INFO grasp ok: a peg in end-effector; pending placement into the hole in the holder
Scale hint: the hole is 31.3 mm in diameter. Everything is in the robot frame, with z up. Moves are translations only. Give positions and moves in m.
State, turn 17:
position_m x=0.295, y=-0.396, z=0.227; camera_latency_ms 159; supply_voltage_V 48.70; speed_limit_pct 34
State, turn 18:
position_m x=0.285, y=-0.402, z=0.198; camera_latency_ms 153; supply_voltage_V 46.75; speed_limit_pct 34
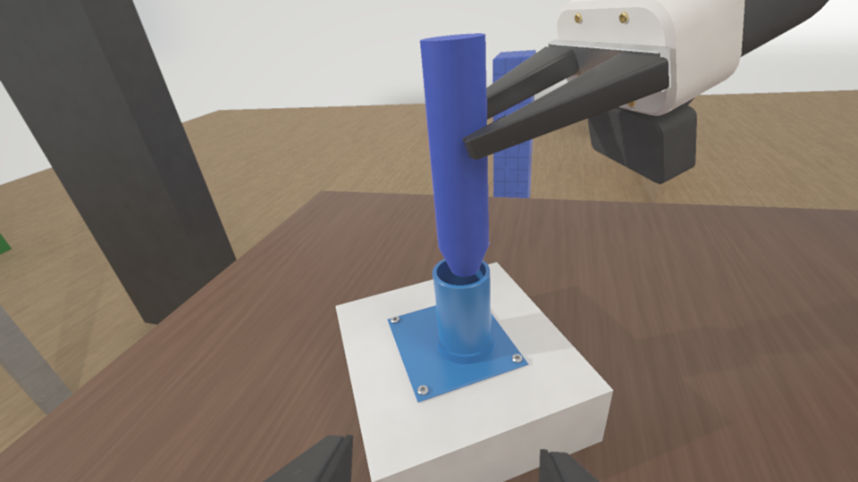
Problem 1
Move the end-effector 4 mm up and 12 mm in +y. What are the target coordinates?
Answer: x=0.285, y=-0.390, z=0.202
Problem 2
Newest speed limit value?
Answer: 34%
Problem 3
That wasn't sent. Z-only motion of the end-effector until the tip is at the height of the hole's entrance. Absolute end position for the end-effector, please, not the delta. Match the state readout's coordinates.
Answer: x=0.285, y=-0.402, z=0.197
